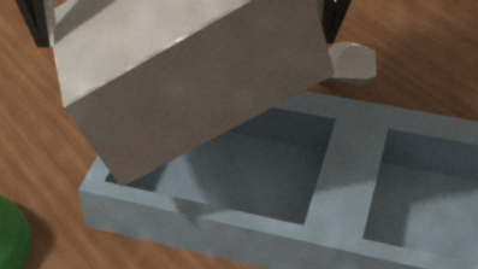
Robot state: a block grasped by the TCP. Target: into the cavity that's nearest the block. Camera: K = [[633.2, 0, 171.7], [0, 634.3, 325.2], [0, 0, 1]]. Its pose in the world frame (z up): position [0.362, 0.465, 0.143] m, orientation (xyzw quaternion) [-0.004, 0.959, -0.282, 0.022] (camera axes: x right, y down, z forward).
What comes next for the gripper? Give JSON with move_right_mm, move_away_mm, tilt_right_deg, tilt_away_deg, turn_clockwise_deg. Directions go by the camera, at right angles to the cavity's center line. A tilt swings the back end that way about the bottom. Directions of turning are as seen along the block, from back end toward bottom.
{"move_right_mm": 5.9, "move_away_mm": 2.5, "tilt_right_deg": 22, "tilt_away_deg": 1, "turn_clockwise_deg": 32}

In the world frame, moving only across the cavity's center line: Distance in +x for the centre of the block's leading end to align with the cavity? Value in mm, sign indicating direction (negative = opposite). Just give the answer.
-6.0

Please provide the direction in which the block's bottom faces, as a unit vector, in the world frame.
[-0.38, 0.00, -0.93]

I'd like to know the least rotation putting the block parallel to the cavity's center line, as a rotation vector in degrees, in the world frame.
[0, -22, 0]

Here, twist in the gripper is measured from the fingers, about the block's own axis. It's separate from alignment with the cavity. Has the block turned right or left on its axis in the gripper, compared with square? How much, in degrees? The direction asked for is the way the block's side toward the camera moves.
16° right
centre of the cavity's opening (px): (223, 149)
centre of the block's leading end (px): (202, 86)
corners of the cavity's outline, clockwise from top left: (156, 85), (336, 118), (303, 225), (104, 181)
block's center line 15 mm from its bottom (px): (179, 36)
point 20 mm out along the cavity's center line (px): (225, 90)
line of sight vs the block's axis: 56°
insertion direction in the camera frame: [0.04, 0.54, 0.84]
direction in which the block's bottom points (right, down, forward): [0.42, 0.50, 0.76]
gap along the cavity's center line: 23.2 mm
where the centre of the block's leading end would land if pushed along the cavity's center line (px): (202, 155)
